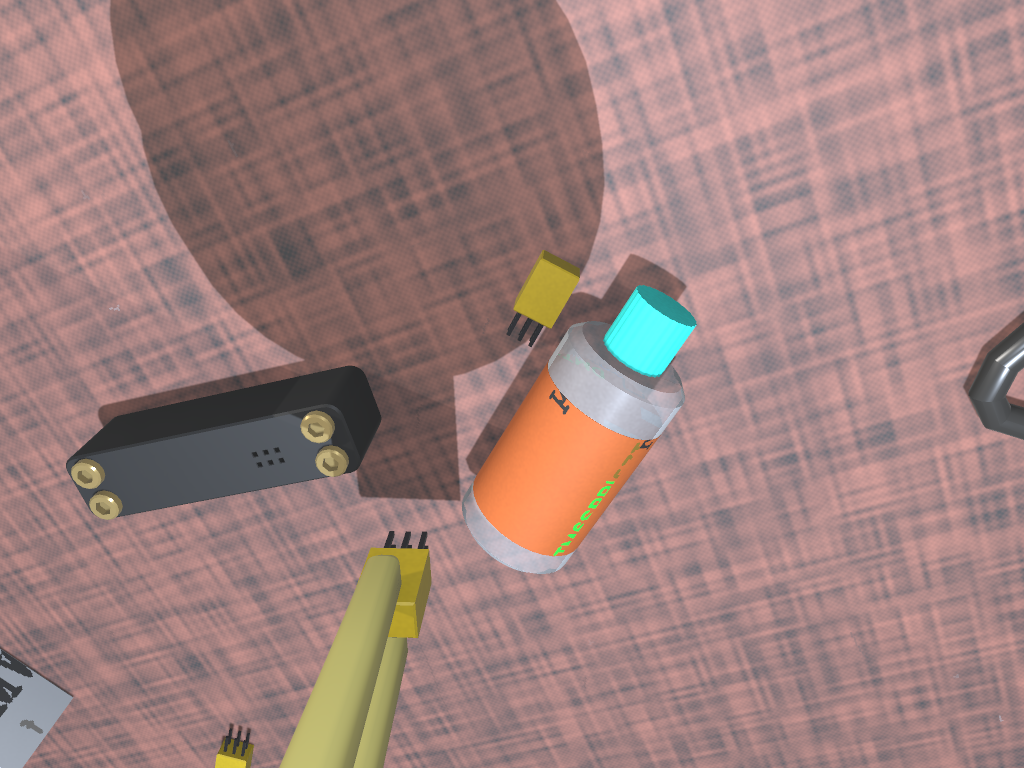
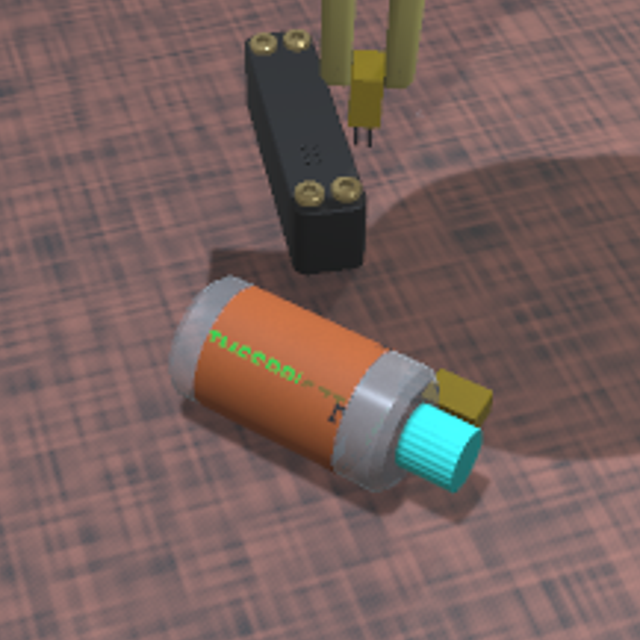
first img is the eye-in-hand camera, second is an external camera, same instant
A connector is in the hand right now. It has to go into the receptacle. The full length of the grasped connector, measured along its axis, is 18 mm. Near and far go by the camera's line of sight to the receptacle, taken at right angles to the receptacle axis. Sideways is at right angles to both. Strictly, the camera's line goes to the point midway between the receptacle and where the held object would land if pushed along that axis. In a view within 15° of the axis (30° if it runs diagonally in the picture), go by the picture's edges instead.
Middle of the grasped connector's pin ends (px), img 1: [409, 540]
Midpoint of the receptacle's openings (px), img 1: [268, 457]
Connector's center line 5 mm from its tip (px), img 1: [403, 560]
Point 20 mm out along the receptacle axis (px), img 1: [229, 513]
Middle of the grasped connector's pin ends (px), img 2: [362, 136]
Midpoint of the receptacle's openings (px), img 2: [311, 154]
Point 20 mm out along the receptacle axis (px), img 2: [312, 85]
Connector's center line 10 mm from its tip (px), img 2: [365, 97]
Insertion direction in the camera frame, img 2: [0.02, 0.76, 0.64]
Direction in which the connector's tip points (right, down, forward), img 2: [-0.01, 0.75, 0.67]
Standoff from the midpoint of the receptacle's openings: 39.9 mm
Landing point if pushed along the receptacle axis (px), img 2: [356, 281]
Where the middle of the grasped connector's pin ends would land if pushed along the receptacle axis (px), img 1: [450, 416]

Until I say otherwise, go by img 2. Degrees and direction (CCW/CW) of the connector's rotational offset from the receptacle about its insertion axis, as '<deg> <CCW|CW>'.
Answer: 14.0 CW

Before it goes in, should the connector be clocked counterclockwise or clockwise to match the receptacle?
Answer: counterclockwise

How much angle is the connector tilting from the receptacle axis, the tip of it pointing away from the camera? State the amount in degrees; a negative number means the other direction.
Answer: 1.5

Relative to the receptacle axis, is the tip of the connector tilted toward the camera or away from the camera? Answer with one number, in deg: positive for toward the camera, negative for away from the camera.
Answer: -1.5

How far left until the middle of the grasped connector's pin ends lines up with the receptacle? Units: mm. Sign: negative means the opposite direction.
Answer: 10.5

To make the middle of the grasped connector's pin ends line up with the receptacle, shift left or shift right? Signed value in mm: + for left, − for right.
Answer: 10.5

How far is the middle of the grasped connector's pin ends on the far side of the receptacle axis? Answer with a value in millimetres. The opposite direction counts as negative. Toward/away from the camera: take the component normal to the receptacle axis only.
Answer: -39.0
